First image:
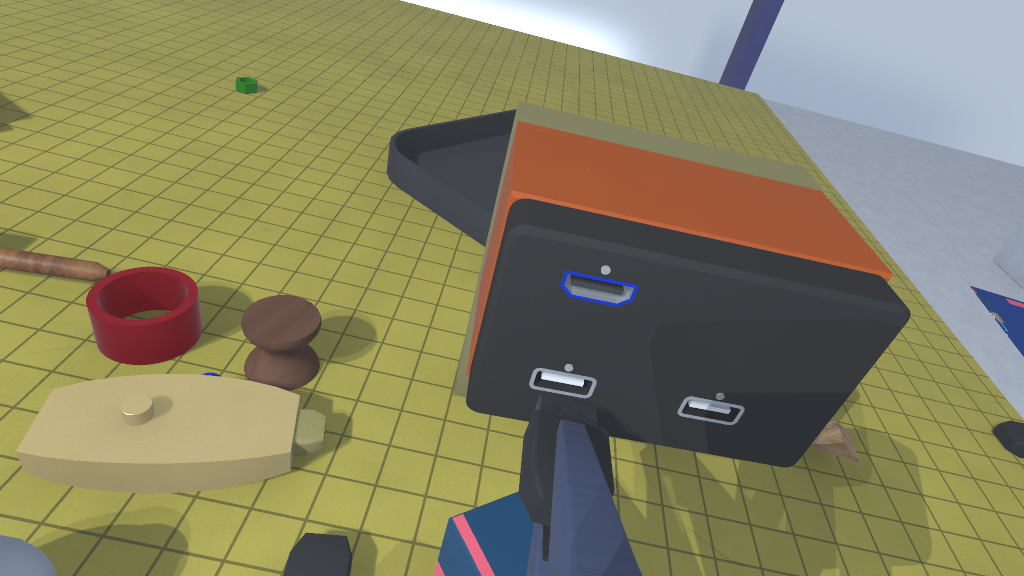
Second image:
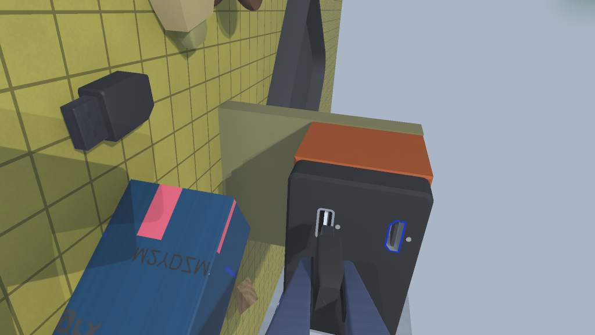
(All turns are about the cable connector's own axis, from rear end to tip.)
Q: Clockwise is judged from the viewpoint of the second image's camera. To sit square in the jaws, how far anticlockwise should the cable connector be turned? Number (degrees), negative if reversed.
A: 5
